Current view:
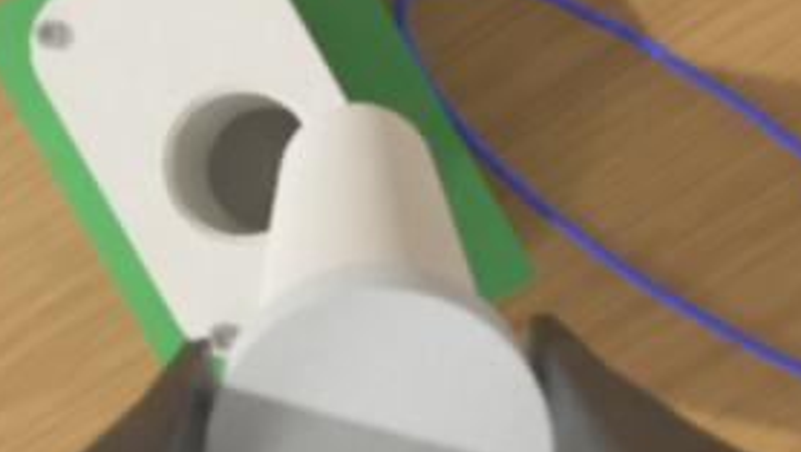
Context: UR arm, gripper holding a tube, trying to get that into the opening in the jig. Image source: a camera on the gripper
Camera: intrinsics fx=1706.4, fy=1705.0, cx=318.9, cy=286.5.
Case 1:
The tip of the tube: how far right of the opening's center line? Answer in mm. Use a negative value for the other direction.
20.9
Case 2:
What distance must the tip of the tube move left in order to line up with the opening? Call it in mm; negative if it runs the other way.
20.9
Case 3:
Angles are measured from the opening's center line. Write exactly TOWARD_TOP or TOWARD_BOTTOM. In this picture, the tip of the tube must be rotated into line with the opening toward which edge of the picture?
TOWARD_BOTTOM
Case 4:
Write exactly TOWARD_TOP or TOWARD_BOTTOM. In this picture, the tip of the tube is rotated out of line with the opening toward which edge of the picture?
TOWARD_TOP
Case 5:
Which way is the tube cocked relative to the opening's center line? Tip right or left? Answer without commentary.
Left
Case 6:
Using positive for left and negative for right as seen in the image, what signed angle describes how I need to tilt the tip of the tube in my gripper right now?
-3°
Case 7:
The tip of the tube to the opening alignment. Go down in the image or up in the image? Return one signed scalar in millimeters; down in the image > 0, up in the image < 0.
-3.1
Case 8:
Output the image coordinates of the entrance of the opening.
[242, 163]
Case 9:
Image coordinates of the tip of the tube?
[357, 178]
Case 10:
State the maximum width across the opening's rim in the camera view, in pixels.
146 px
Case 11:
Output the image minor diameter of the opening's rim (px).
144 px
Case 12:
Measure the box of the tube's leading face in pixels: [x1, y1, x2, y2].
[289, 111, 425, 244]
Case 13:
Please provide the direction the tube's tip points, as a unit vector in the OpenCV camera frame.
[0.01, -0.24, 0.97]
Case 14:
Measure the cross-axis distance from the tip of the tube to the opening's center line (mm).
21.2 mm
